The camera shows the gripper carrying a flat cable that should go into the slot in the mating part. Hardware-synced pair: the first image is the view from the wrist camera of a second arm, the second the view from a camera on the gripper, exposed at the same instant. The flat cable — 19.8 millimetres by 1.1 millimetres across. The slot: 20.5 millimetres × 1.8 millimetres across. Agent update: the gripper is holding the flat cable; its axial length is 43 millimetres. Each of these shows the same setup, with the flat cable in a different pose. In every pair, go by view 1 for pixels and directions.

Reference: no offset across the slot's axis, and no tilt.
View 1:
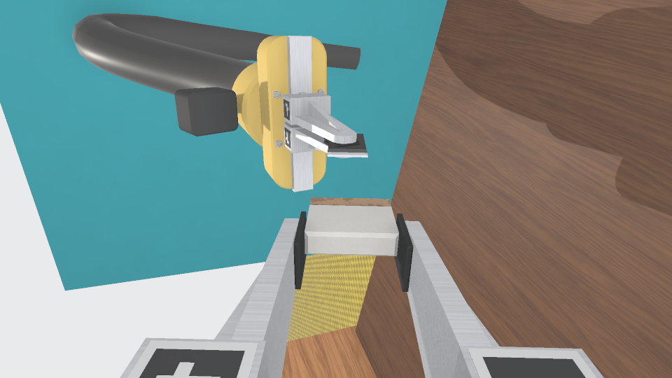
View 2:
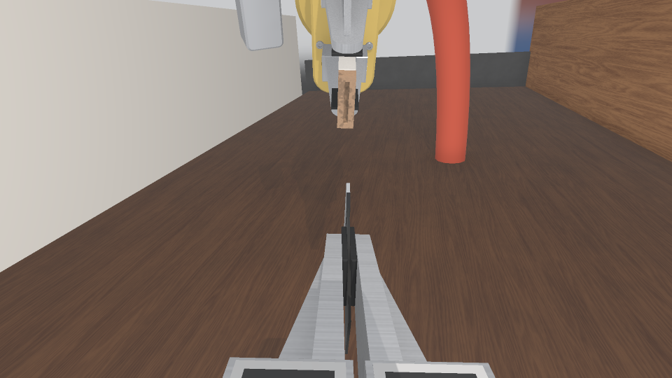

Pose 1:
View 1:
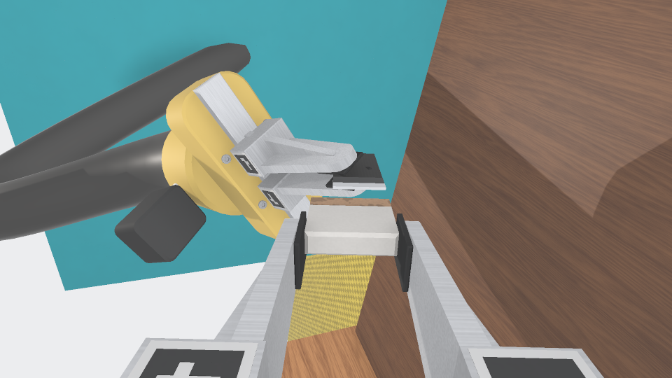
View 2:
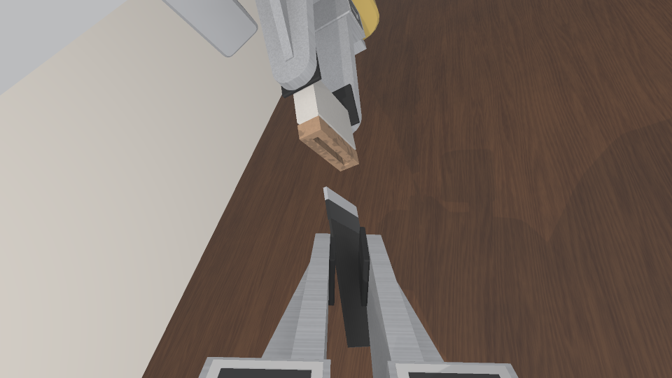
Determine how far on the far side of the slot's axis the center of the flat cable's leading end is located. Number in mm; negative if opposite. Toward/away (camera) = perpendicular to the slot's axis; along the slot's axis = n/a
-1

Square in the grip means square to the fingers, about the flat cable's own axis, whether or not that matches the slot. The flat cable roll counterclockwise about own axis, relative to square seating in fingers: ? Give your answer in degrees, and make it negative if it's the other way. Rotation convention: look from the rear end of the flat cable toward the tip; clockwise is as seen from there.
30

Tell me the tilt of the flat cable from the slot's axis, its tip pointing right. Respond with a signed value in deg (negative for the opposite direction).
1

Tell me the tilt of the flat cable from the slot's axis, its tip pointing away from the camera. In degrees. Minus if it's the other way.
0

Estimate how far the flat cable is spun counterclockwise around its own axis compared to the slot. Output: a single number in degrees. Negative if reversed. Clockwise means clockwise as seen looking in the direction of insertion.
0
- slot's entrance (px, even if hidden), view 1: (349, 207)
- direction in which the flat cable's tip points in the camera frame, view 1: [0.00, 0.39, -0.92]

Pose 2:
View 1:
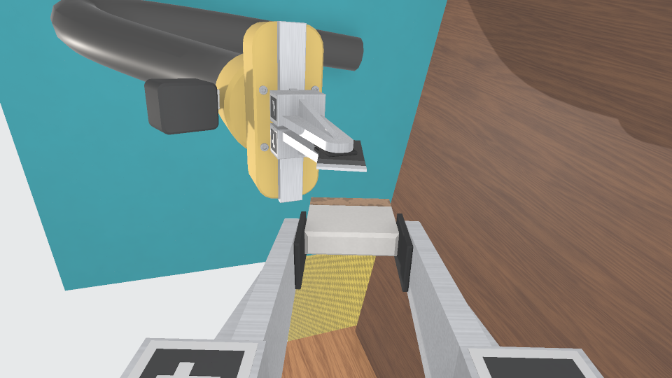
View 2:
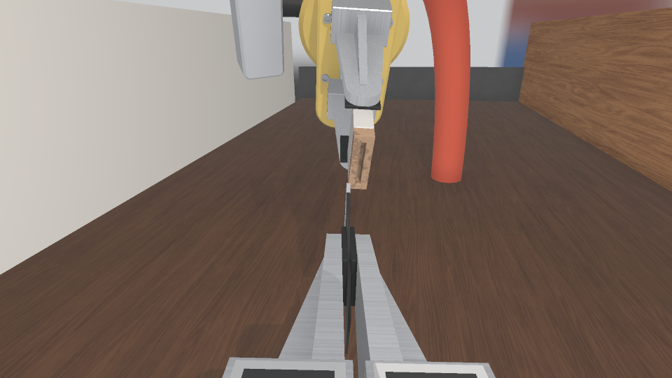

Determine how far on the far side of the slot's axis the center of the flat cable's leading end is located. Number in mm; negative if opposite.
-6

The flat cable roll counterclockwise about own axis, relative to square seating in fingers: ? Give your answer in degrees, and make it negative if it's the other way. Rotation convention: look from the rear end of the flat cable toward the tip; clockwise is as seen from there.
0

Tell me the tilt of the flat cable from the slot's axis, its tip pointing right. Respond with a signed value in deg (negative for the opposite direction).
1

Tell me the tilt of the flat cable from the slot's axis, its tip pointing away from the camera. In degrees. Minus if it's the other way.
0

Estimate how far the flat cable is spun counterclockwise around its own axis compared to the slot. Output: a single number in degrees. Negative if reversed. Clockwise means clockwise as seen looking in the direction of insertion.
2
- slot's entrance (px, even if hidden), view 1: (349, 207)
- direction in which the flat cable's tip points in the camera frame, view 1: [0.00, 0.39, -0.92]

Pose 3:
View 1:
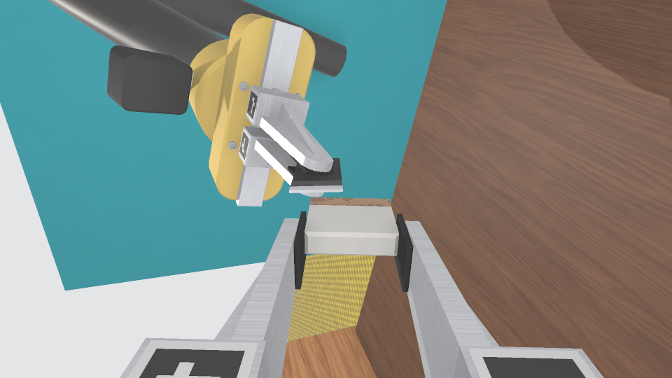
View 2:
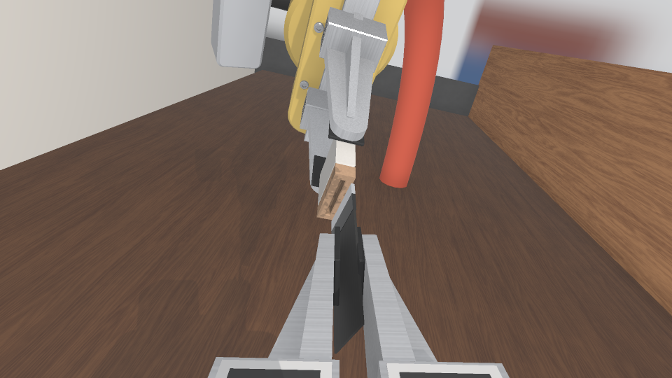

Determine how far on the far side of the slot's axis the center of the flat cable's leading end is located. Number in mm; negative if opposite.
0

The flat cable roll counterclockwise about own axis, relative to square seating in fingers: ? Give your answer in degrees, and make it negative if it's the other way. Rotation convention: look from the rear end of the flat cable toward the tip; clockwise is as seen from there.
-17

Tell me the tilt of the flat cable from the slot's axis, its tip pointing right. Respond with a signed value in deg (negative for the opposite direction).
2

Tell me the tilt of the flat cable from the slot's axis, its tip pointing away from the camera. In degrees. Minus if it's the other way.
-2

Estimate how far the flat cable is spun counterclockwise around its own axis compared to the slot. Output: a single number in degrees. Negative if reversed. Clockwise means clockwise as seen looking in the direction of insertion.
-2
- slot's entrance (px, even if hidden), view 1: (349, 207)
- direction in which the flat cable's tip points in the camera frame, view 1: [0.02, 0.35, -0.94]

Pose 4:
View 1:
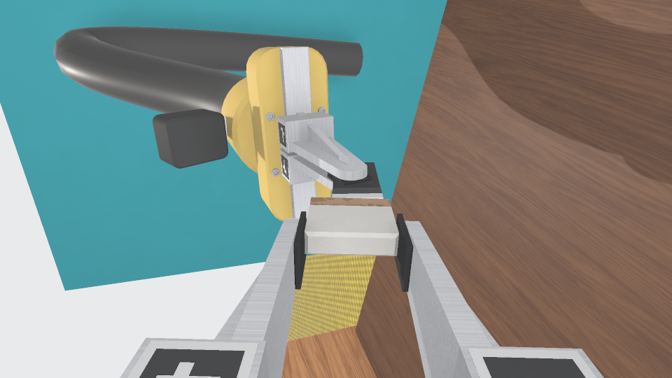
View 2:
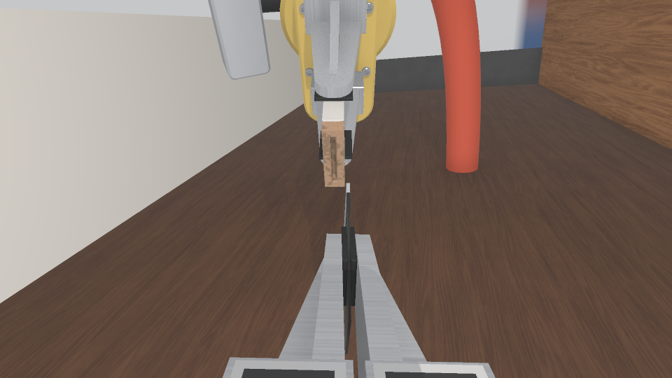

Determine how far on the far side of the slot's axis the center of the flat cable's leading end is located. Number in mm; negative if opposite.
5

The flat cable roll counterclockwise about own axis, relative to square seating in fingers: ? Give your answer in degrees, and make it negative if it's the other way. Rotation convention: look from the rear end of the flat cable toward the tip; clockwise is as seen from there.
0

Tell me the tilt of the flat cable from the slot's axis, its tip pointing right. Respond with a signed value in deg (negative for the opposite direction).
0

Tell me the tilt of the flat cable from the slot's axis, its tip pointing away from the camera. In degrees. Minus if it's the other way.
0

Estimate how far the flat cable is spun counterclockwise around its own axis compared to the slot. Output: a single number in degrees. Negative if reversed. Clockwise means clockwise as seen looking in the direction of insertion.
-2
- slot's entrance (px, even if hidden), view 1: (349, 207)
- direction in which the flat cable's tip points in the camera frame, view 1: [-0.02, 0.39, -0.92]

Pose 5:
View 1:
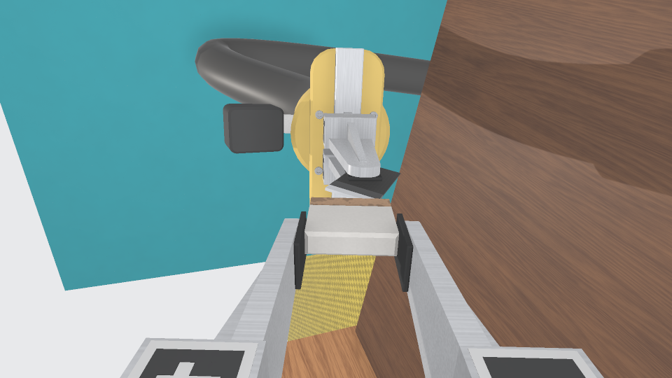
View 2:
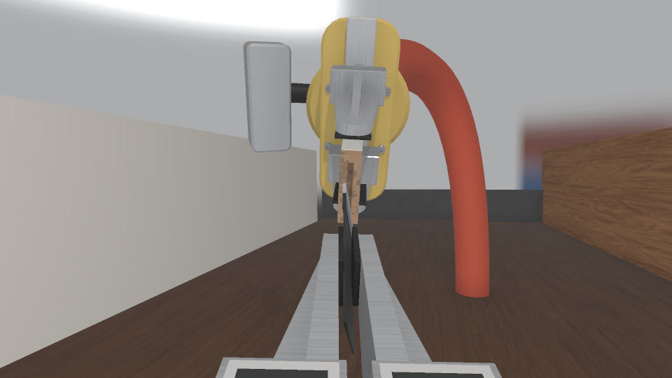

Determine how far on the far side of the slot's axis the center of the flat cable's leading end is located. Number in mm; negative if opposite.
0

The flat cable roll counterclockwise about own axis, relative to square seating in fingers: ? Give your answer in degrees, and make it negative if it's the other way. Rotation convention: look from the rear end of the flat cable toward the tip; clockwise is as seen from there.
9

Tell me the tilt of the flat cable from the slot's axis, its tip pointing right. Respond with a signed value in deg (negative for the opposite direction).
-20

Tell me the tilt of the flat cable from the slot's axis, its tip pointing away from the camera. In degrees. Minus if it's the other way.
-6

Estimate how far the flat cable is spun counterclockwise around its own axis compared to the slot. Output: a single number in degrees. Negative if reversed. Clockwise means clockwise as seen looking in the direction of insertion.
9
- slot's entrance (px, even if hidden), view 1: (349, 207)
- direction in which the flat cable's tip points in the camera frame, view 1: [-0.36, 0.29, -0.88]
